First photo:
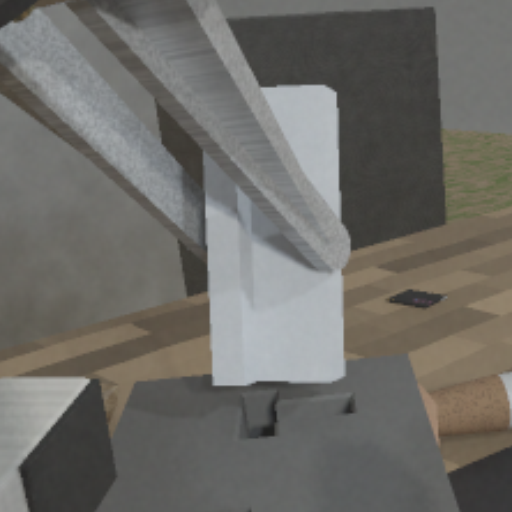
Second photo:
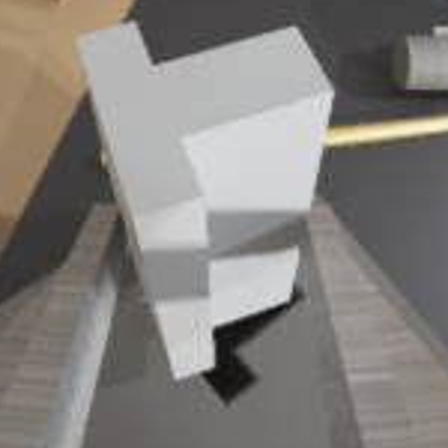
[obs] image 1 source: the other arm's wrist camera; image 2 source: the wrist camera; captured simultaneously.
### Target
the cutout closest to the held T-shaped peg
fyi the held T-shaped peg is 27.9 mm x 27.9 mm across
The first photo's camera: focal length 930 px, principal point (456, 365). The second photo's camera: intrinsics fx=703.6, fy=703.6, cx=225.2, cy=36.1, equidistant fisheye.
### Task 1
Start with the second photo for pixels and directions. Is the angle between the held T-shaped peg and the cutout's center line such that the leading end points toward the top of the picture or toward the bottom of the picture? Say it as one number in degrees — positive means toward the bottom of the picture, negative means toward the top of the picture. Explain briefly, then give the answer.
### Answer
Leading end at (217, 298)
50 mm back along its center line: (213, 181)
If it were straight, that would be at (248, 261)
The difference has a component of 81.8 px toward the top of the picture
At about 6.66 px/mm, that's 81.8 / 6.66 = 12.3 mm
Its tail end leans asin(12.3 / 50) = 14° that way, so its leading end points toward the bottom of the picture
Answer: +14
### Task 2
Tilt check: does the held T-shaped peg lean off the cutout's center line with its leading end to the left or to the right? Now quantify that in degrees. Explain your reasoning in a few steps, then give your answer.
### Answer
Leading end at (217, 298)
50 mm back along its center line: (213, 181)
If it were straight, that would be at (248, 261)
The difference has a component of 33.5 px to the left
At about 6.86 px/mm, that's 33.5 / 6.86 = 4.9 mm
Its tail end leans asin(4.9 / 50) = 6° that way, so its leading end points to the right
Answer: 6° right
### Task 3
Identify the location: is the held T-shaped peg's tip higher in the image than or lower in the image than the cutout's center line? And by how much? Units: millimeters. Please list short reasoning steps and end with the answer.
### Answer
Leading end at (217, 298), cutout at (235, 314)
Gap along the axis ≈ 6.6 mm
Pushed straight in, it lands at (214, 301)
Its miss has a component of 12.9 px toward the top of the picture
Scale that way ≈ 4.45 px/mm
Offset = 12.9 / 4.45 = 2.9 mm
Answer: 2.9 mm higher
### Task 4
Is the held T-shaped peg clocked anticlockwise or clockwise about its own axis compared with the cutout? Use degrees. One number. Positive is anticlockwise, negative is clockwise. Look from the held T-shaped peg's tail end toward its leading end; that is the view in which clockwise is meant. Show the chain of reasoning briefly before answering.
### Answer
Across its leading end, its midline runs from (153, 319) to (278, 277)
Matched to the cutout, that would run from (163, 337) to (267, 260)
So it's rolled about 19° clockwise
Answer: -19
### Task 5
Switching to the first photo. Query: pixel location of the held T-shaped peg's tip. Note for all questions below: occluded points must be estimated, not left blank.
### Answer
(286, 378)
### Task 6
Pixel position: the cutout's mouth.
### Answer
(296, 408)
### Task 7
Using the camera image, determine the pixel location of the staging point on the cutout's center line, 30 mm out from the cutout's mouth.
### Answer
(282, 298)
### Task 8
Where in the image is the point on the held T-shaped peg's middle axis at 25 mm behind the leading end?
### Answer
(283, 282)
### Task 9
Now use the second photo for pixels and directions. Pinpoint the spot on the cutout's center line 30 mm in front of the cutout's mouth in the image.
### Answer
(254, 300)
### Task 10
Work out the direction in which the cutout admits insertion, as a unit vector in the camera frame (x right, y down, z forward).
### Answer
[-0.10, 0.46, 0.88]
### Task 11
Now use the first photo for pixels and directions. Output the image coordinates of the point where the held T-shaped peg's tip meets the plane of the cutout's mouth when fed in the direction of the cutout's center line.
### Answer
(289, 401)
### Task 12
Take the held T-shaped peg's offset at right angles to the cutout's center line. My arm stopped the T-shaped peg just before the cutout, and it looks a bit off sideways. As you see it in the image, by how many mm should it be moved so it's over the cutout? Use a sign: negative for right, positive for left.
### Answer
-1.6 mm
